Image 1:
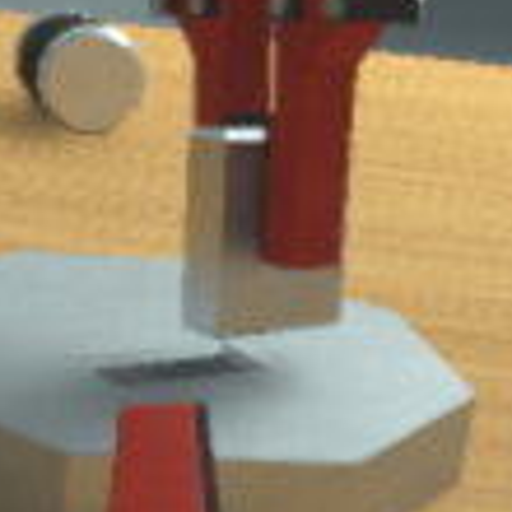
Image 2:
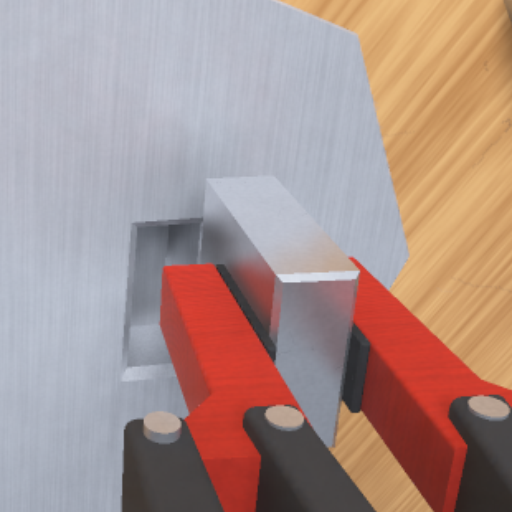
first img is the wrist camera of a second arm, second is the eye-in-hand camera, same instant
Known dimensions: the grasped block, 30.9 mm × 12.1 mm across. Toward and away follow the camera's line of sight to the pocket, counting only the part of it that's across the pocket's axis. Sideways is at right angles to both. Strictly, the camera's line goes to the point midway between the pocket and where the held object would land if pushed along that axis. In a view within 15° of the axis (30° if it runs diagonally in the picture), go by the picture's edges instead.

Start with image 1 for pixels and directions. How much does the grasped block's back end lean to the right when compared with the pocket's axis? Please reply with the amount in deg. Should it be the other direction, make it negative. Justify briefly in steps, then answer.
Leading end at (261, 327)
10 mm back along its center line: (263, 278)
If it were straight, that would be at (267, 279)
The difference has a component of 3.8 px to the left
At about 5.06 px/mm, that's 3.8 / 5.06 = 0.8 mm
Its back end leans asin(0.8 / 10) = 5° that way, so its leading end points to the right
Final answer: -5

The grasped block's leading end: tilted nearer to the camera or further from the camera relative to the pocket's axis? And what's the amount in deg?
Nearer, 6°

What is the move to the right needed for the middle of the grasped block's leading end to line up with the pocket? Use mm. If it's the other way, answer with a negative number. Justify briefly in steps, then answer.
Leading end at (261, 327), pocket at (174, 363)
Gap along the axis ≈ 9.1 mm
Pushed straight in, it lands at (255, 370)
Its miss has a component of 81.7 px to the right
Scale that way ≈ 4.97 px/mm
Offset = 81.7 / 4.97 = 16.4 mm
Final answer: -16.4

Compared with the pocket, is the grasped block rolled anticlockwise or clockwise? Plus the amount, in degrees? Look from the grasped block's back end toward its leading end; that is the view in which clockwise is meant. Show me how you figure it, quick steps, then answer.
Across its leading end, its midline runs from (201, 333) to (317, 321)
Matched to the pocket, that would run from (200, 333) to (319, 321)
So it's rolled about 2° anticlockwise
Final answer: Anticlockwise, 2°

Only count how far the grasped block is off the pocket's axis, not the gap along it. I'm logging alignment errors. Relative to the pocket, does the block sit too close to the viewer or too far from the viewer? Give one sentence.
It sits too far from the viewer.

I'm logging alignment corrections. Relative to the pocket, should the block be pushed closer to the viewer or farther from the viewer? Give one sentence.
It should be pushed closer to the viewer.

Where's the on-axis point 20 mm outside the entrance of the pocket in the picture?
(185, 268)

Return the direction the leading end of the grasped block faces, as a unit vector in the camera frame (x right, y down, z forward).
[-0.03, 0.98, 0.20]

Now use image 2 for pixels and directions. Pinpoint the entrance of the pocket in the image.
(166, 301)

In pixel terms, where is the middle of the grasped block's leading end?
(231, 252)

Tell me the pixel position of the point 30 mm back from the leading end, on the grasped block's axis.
(287, 335)

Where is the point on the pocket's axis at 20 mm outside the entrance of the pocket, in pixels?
(205, 354)

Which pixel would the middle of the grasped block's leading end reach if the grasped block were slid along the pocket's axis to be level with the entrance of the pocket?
(212, 232)

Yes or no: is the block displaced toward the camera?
Yes

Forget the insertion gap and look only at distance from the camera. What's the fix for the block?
Move it away from the camera.
